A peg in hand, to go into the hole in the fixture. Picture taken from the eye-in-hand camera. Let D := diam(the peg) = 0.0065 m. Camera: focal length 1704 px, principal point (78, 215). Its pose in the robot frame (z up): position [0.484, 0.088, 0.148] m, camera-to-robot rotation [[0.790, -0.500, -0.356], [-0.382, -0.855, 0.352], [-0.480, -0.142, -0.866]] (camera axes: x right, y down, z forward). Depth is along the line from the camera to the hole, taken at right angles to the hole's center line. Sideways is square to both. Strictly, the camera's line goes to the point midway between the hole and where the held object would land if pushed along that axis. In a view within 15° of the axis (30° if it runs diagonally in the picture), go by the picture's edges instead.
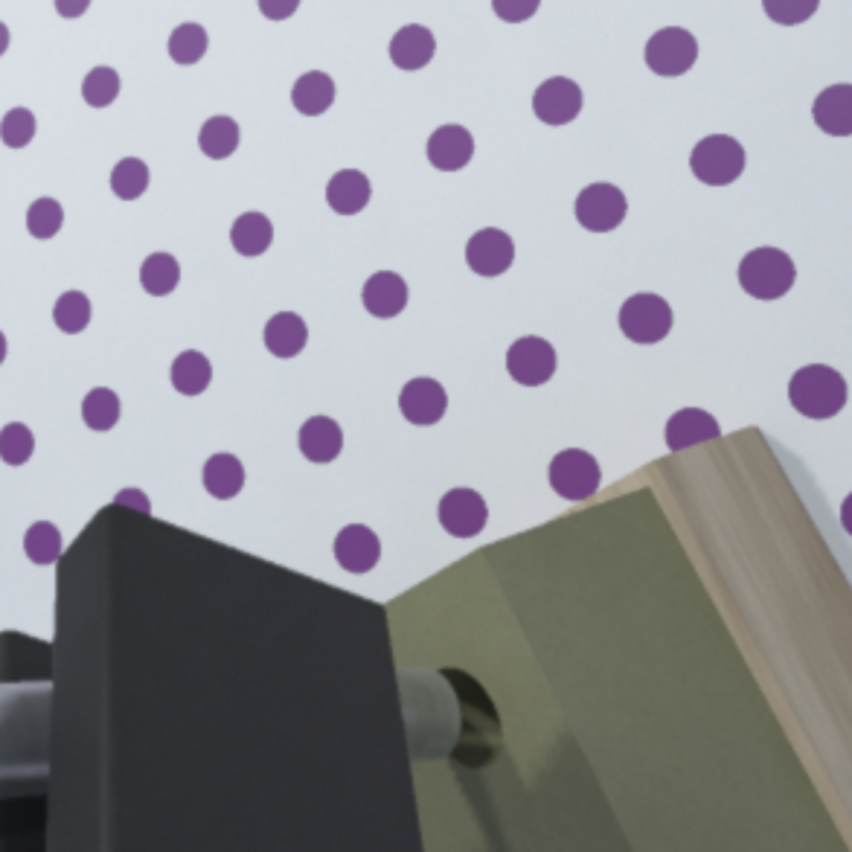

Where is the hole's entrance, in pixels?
(463, 718)

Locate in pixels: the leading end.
(431, 714)

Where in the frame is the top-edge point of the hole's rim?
(440, 668)

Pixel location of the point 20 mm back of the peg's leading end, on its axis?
(214, 727)

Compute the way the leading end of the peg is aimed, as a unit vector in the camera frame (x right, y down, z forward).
[0.82, 0.12, 0.56]

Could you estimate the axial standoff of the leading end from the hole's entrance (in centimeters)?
0.24 cm

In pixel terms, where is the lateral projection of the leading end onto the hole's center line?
(439, 728)

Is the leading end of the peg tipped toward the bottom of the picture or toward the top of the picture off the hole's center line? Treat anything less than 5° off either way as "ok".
Down

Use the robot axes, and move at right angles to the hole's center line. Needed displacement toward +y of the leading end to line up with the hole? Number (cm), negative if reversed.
-0.11

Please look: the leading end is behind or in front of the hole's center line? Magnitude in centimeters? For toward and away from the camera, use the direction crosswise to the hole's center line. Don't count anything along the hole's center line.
Behind, 0.02 cm

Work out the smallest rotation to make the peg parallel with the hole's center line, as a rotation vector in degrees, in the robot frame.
[11, -9, 7]

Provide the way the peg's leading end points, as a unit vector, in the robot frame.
[0.39, -0.22, -0.89]

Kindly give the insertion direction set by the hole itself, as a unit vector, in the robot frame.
[0.53, 0.00, -0.85]

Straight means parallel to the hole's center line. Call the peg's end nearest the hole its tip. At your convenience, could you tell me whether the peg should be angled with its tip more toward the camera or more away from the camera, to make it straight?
Toward

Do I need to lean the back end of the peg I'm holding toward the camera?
No.

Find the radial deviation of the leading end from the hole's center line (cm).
0.11 cm
